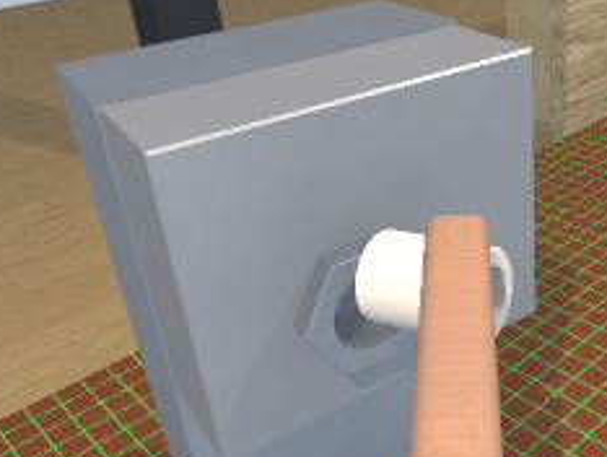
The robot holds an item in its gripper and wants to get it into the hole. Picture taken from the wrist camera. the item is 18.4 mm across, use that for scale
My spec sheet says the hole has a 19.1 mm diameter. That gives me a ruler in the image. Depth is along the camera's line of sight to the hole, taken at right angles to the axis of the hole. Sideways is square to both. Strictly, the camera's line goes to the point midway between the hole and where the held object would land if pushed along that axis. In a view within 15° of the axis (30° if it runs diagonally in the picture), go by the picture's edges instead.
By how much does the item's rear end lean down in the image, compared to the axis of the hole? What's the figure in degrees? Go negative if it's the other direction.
-22
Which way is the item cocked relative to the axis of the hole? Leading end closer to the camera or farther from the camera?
Closer
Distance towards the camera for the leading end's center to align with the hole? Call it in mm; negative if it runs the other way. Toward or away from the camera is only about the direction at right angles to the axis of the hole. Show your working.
Leading end at (384, 275), hole at (373, 310)
Gap along the axis ≈ 9.1 mm
Pushed straight in, it lands at (361, 257)
Its miss has a component of 43.3 px closer to the camera
Scale that way ≈ 3.61 px/mm
Offset = 43.3 / 3.61 = 12.0 mm
So: -12.0
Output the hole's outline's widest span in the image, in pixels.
90
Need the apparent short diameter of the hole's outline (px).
65
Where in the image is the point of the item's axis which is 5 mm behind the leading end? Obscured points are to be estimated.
(405, 279)
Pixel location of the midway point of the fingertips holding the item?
(459, 294)
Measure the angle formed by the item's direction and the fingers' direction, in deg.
61
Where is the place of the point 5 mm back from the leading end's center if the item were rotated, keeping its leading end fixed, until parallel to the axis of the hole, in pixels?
(397, 286)
